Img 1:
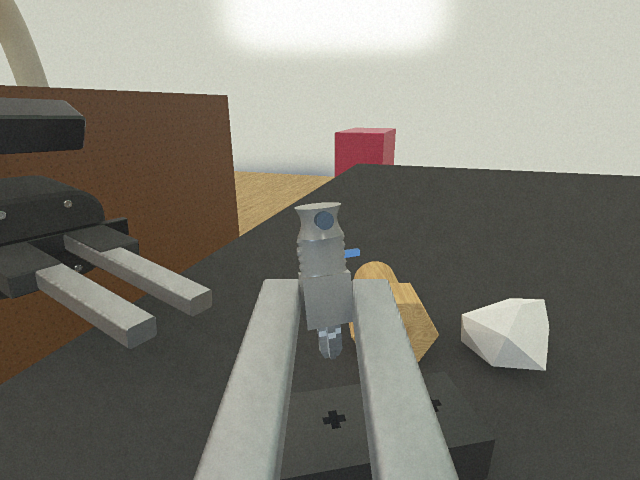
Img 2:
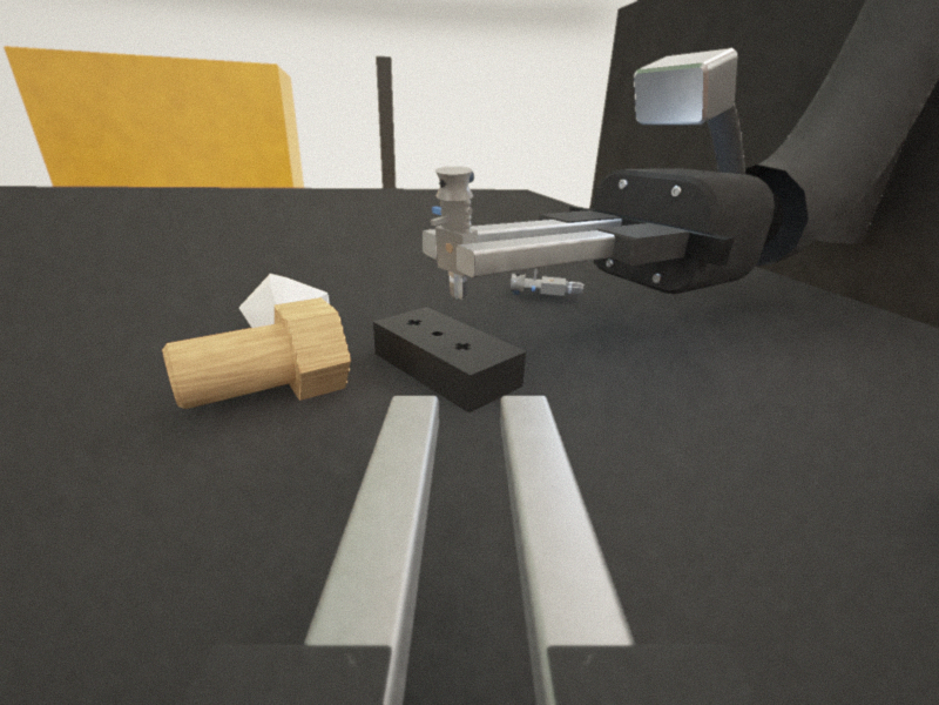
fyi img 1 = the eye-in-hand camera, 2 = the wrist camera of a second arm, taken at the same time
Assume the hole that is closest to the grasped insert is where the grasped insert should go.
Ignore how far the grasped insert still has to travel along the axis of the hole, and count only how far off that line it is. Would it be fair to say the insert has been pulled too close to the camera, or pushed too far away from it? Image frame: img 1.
pushed
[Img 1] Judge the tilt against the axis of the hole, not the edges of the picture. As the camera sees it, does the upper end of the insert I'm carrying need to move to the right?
Yes
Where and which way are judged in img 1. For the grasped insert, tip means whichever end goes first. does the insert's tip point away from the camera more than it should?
no
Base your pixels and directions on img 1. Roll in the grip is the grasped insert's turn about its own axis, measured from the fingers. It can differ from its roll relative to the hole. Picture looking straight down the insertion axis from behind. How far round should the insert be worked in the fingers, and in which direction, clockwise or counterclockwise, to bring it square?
14° clockwise
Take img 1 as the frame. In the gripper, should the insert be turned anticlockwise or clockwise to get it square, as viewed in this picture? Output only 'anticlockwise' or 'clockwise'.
clockwise
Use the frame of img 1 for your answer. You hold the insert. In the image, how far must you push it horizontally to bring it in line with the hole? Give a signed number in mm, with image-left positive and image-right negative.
-1 mm
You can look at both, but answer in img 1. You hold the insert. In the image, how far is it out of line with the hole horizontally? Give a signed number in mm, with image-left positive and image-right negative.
+1 mm
